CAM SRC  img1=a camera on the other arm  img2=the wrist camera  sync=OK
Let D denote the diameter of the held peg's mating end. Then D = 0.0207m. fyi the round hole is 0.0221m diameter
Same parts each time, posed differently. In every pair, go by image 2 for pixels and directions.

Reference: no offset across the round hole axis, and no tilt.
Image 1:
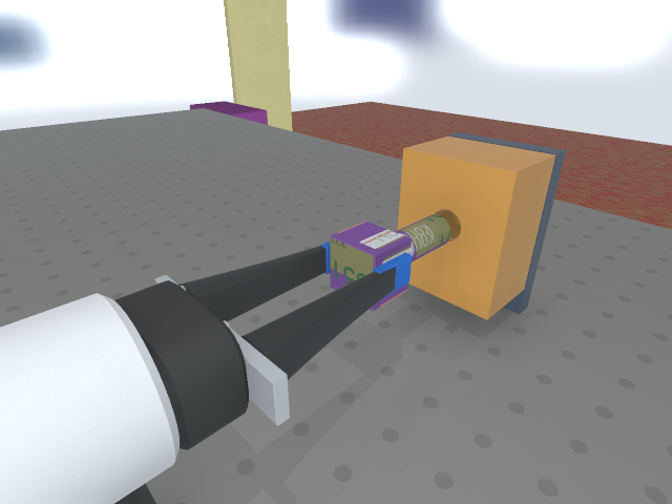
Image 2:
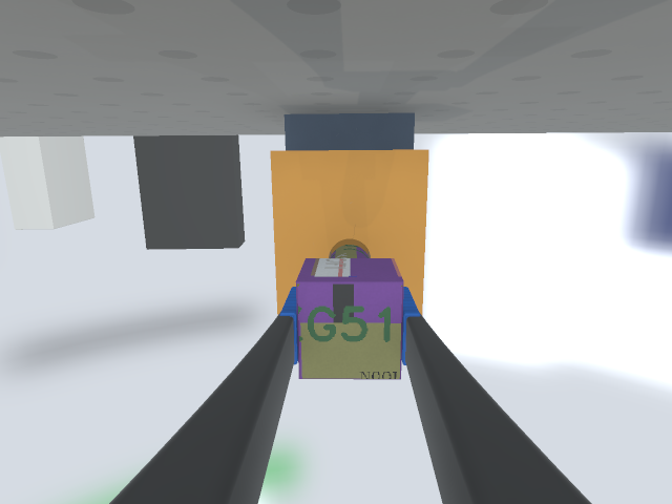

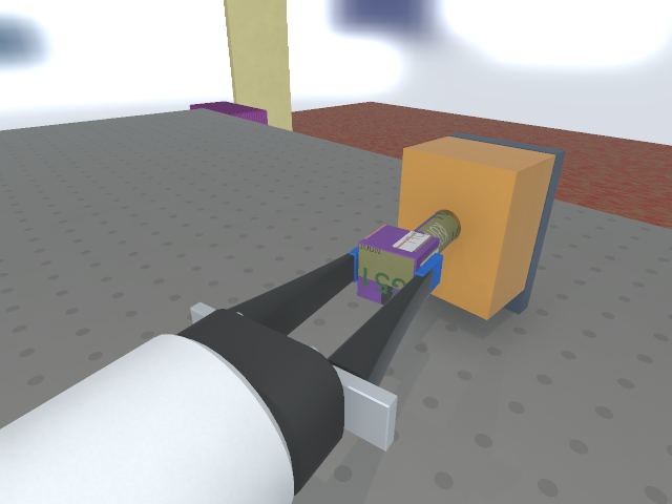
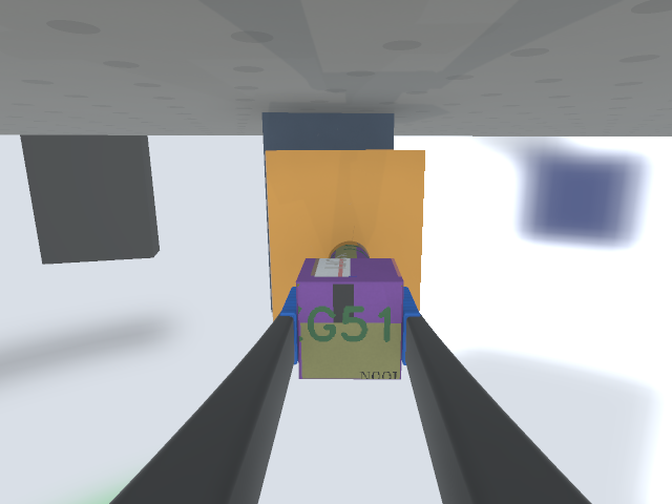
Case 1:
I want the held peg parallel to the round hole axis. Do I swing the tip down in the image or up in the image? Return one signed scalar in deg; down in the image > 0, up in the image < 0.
0
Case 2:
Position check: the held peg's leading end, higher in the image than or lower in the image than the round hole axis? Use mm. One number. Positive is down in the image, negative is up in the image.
0.1
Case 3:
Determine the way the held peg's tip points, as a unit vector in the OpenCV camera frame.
[0.03, -0.23, 0.97]
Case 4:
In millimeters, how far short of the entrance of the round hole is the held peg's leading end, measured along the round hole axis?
2.7 mm

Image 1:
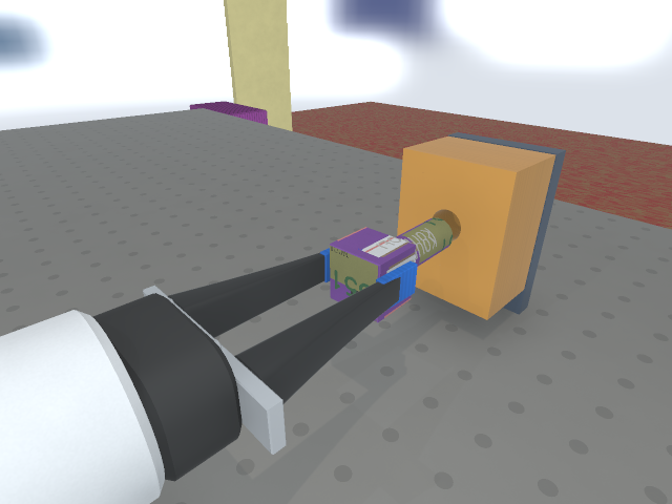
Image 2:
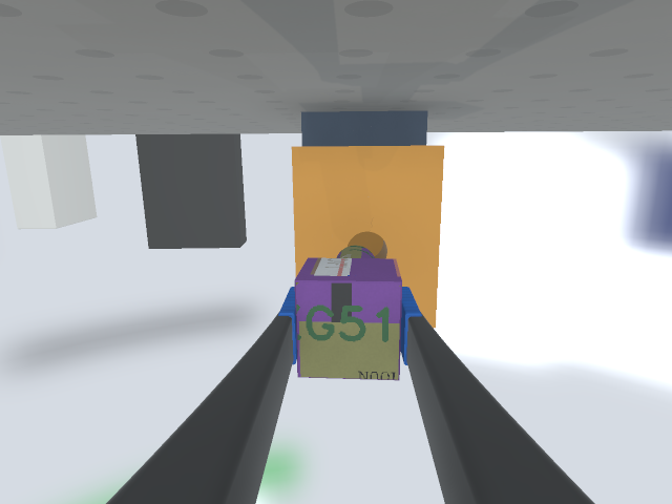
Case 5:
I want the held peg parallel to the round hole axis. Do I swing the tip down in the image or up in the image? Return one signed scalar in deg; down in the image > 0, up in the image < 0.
0
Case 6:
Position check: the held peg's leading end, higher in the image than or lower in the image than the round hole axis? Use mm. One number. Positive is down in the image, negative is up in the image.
2.5
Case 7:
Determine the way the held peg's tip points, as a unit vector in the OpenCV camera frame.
[0.07, -0.22, 0.97]
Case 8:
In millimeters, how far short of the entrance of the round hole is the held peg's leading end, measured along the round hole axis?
17.5 mm

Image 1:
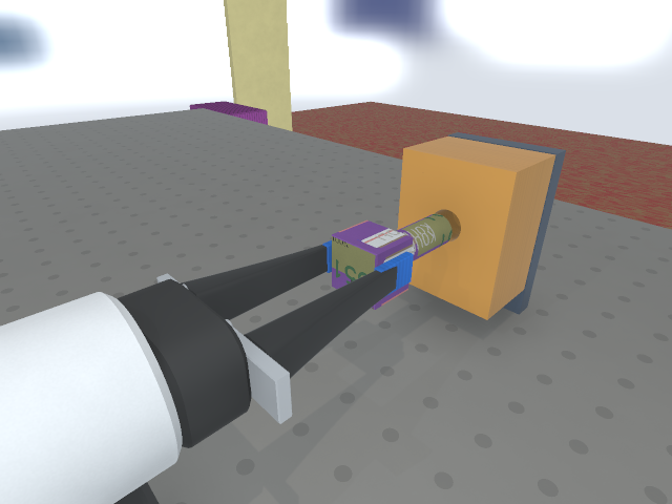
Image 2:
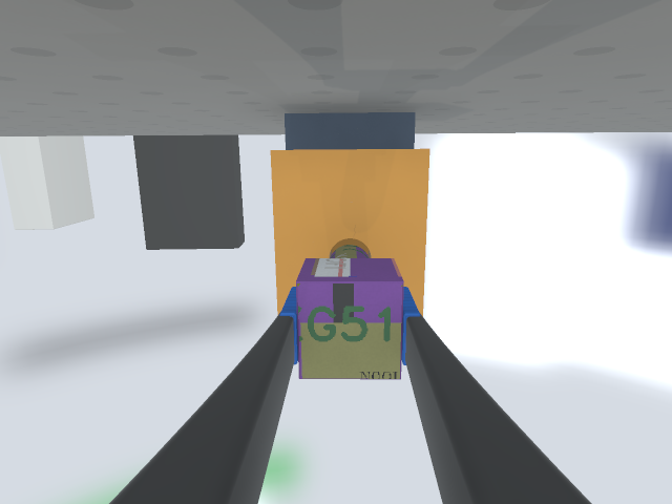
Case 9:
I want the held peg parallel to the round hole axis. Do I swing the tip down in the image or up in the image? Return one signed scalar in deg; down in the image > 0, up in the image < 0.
0
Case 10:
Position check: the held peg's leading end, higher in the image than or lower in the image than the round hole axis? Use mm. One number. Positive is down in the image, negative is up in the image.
0.4
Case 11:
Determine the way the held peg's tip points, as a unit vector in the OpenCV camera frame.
[0.03, -0.22, 0.97]
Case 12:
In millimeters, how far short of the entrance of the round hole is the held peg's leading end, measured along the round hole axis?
7.7 mm
